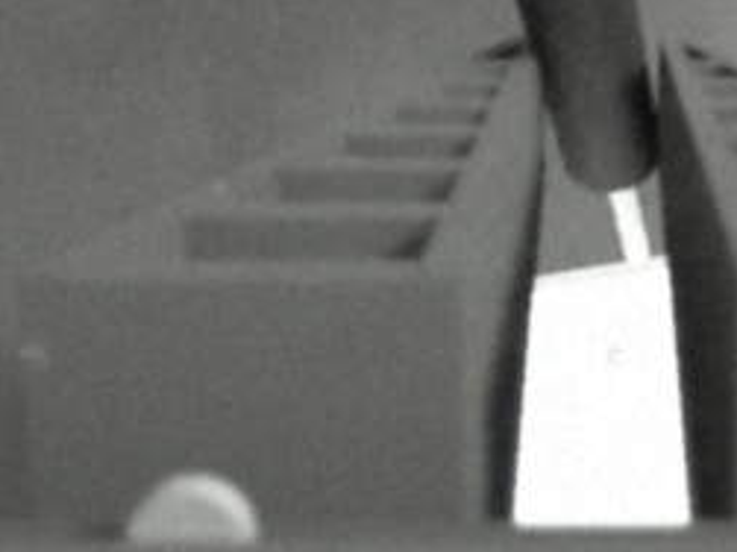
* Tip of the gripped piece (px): (640, 268)
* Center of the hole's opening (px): (615, 358)
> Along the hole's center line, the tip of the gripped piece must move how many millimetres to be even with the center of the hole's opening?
Unclear when looking along the axis: about 0 to 16 mm. A look from the side would settle it.
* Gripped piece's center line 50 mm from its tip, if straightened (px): (653, 110)
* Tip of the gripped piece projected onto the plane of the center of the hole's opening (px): (639, 271)
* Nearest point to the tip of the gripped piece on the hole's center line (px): (615, 355)
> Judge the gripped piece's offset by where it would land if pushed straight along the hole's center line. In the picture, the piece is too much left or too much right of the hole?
Too much right
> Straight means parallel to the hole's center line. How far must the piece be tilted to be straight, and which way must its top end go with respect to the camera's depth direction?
9 degrees, top end toward the camera
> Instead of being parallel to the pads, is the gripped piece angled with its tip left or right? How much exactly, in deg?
Right, 7°
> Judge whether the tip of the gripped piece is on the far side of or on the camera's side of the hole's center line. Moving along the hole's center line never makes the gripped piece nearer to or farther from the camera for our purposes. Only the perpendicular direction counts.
Far side
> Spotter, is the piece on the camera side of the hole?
No
